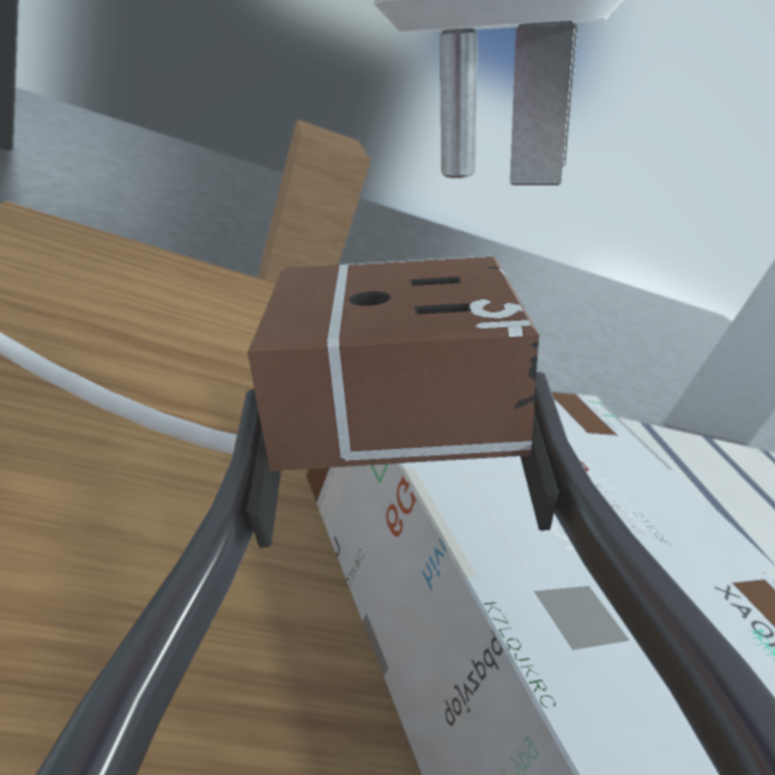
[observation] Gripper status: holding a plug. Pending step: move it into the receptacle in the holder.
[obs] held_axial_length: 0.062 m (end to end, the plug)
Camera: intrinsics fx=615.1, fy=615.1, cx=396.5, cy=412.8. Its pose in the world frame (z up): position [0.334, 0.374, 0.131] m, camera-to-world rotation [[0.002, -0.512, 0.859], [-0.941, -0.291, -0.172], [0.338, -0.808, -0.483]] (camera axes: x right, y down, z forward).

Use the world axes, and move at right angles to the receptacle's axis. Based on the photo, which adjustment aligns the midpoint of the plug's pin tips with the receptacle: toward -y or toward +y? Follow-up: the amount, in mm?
12.5 mm +y

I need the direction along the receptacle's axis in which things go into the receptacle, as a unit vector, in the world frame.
[0.00, -0.39, -0.92]

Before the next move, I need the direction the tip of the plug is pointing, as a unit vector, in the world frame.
[0.00, -0.39, -0.92]

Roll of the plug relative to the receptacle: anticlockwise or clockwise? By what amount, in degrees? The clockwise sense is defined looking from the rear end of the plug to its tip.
17° clockwise

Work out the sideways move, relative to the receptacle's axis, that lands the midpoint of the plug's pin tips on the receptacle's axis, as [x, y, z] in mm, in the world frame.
[5.3, 12.5, -5.2]

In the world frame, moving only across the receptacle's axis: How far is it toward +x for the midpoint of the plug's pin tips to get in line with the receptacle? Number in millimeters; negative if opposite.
+5.3

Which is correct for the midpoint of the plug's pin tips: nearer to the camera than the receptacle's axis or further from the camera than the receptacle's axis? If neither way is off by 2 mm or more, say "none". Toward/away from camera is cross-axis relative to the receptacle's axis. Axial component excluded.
Nearer

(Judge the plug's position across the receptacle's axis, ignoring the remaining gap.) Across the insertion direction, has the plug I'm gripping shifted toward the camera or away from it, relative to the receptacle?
It has shifted toward the camera.
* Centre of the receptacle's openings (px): x=406, y=296
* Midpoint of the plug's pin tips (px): x=500, y=175
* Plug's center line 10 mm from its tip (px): x=503, y=93
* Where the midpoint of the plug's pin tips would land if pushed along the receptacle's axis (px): x=496, y=304
